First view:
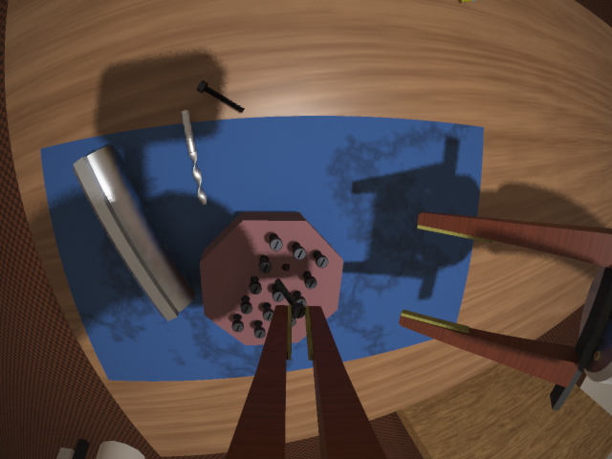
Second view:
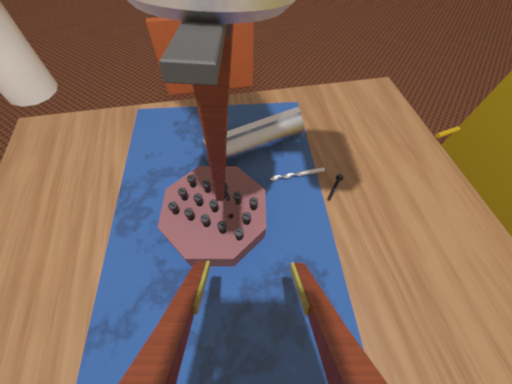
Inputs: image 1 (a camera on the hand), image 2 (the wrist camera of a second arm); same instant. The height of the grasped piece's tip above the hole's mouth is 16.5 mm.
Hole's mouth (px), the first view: [285, 267]
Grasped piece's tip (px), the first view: [277, 281]
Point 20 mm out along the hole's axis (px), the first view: [291, 281]
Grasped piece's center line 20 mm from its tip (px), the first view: [290, 299]
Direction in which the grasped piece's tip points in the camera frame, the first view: [-0.41, -0.33, 0.85]
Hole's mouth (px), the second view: [230, 215]
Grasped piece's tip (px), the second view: [228, 199]
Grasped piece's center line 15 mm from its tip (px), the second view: [225, 193]
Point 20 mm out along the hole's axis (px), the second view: [229, 204]
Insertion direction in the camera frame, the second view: [-0.02, 0.52, 0.85]
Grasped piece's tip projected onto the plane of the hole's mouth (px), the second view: [229, 208]
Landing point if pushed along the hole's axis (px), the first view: [274, 269]
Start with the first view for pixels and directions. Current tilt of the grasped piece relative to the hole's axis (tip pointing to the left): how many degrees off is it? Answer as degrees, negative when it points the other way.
11.1
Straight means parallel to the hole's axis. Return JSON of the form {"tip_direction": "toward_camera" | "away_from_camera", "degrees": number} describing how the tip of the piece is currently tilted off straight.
{"tip_direction": "toward_camera", "degrees": 7.2}
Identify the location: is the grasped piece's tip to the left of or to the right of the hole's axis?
Left
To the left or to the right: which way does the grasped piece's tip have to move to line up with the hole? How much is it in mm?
7 mm right
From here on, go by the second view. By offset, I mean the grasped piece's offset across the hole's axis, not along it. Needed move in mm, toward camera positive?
8 mm
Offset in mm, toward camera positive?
-8 mm
